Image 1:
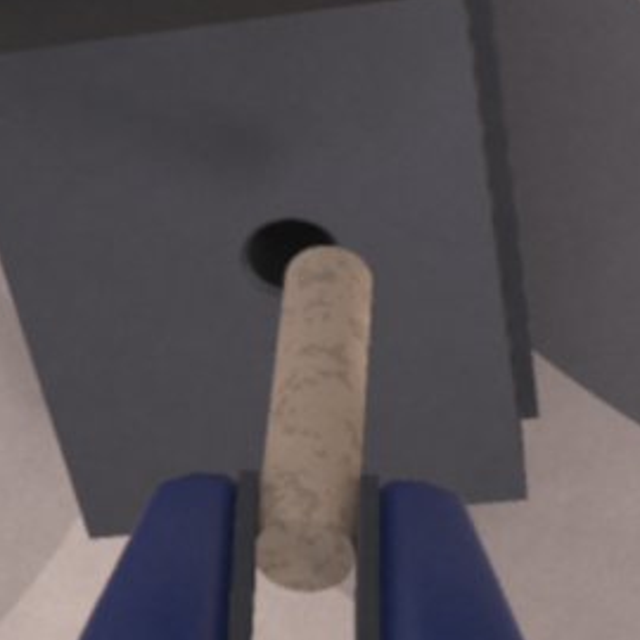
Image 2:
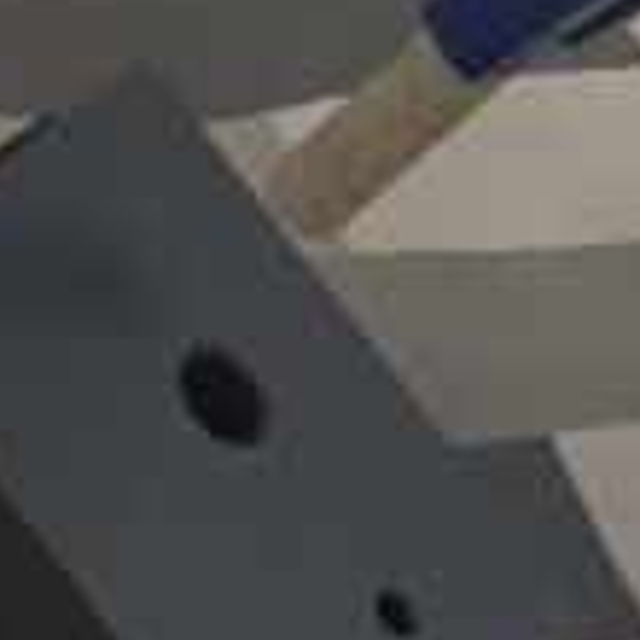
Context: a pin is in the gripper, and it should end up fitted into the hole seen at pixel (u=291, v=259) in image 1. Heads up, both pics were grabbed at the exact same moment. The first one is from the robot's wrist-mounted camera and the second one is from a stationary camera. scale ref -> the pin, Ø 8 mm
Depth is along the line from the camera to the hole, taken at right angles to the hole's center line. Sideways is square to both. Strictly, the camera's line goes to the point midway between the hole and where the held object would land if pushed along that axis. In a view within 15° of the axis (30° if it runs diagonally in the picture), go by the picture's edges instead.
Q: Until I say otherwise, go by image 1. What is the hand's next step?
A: Tilt the pin's tail end 2° right and 3° away from the camera, pivoting on its tip. Move the pin 3.7 mm left and 10.4 mm away from the camera. Then guide it straight in.
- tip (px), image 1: (328, 281)
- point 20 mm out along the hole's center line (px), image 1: (285, 389)
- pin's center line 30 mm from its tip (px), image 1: (309, 495)
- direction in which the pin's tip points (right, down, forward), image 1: [0.12, -0.60, 0.79]
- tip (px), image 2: (303, 201)
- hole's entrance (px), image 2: (225, 395)
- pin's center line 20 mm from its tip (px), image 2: (435, 82)
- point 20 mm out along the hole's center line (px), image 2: (366, 293)
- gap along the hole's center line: 16.3 mm
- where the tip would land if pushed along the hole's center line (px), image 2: (191, 285)
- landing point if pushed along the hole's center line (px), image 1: (330, 177)
